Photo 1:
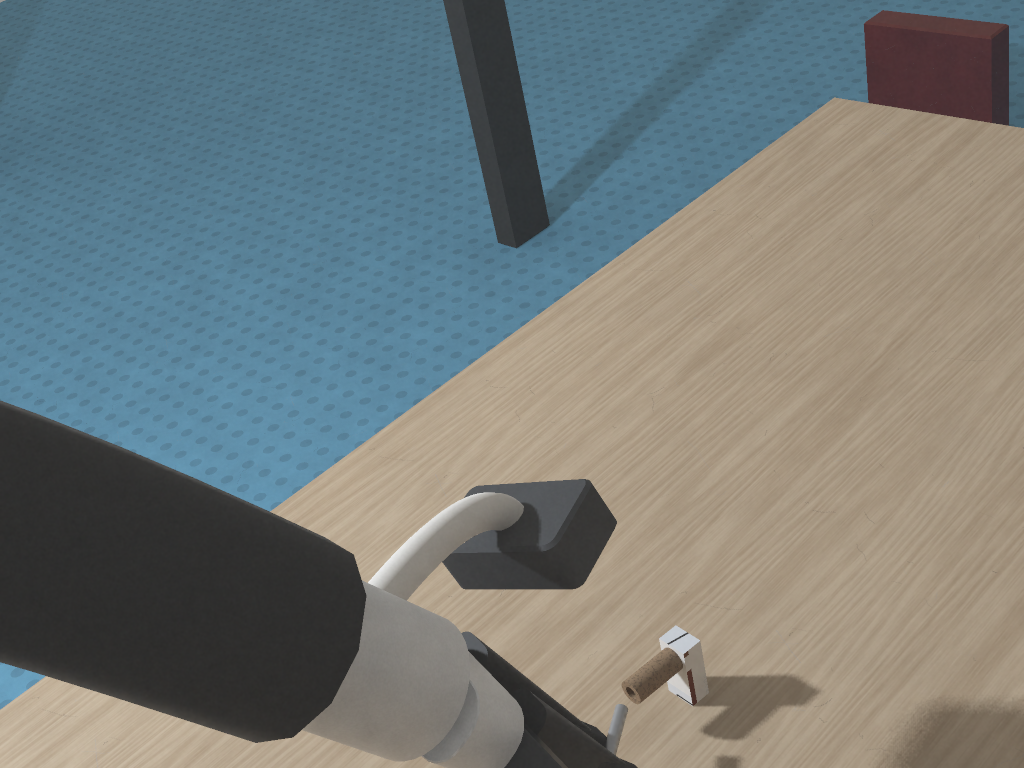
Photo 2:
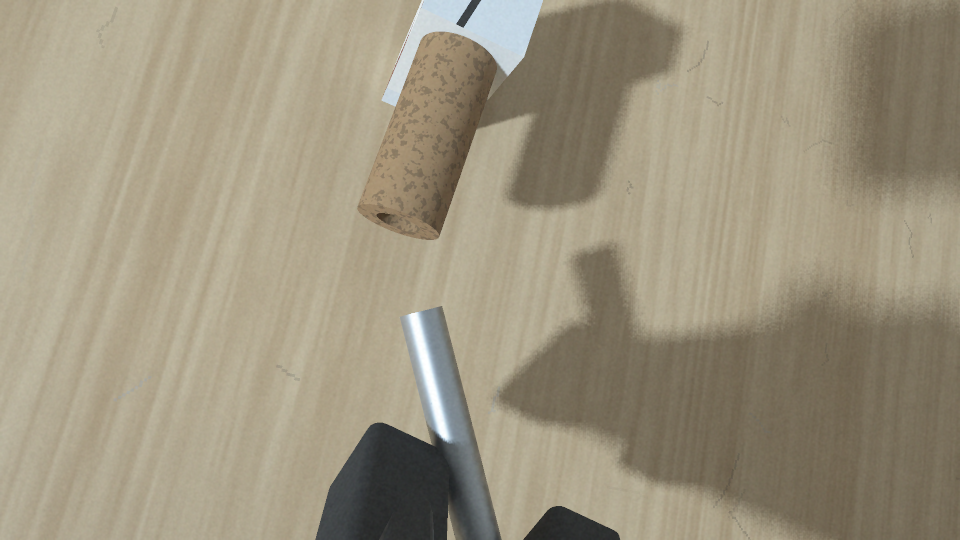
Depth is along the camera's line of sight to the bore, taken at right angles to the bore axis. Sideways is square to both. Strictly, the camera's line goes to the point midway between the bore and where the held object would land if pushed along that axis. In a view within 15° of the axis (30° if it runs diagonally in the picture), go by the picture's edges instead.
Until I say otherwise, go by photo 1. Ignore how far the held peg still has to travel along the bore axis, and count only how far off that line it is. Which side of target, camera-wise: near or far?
Near.

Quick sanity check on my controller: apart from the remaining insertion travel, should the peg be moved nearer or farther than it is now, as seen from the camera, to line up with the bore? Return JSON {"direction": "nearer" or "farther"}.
{"direction": "farther"}

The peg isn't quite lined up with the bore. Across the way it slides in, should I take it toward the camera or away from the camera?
away

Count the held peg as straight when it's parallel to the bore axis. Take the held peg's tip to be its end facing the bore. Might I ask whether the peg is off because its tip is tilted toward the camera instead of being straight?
No

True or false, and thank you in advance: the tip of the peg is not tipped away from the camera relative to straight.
False

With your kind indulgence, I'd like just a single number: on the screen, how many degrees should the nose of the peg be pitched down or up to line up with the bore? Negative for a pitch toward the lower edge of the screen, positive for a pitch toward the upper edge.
-26°

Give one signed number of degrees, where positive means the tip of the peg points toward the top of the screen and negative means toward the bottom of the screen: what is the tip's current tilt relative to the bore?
26

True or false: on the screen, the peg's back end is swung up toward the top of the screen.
False

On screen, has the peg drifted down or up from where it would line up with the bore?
Down

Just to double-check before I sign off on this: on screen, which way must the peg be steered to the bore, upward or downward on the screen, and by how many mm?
Upward, 2.5 mm
